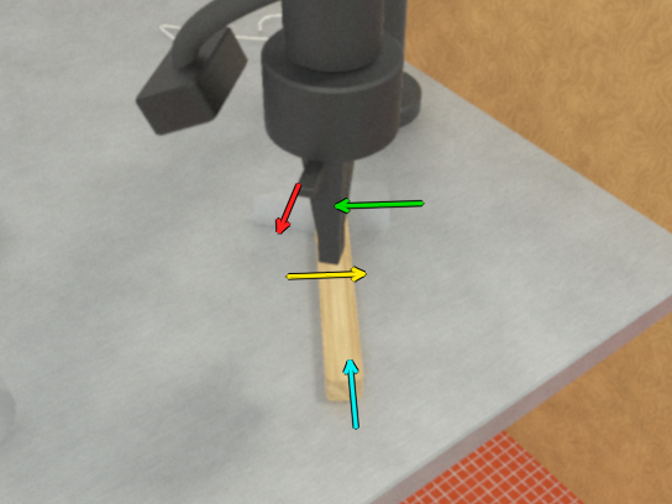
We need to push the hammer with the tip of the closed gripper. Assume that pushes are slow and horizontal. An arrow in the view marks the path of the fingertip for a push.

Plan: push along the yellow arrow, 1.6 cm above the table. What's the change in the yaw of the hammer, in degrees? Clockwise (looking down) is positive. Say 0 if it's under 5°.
-28
